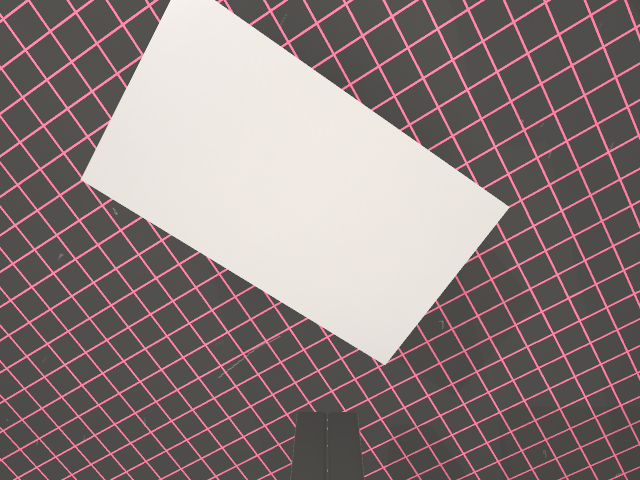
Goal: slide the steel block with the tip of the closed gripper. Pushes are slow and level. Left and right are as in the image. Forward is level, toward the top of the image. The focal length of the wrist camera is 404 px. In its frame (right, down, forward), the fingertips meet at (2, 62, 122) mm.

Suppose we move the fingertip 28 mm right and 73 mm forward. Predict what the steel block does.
It slides, and turns counterclockwise by about 50° (seen from above).
